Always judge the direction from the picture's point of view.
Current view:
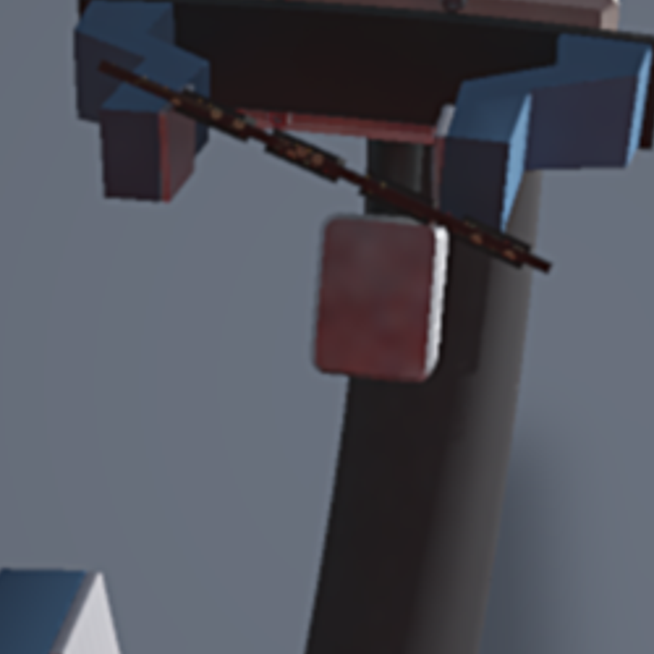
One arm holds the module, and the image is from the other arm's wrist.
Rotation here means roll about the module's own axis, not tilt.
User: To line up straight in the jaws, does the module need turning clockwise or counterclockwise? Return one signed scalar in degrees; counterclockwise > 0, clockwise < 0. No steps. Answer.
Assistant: 18.9

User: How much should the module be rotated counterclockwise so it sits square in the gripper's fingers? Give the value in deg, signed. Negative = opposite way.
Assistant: 18.9
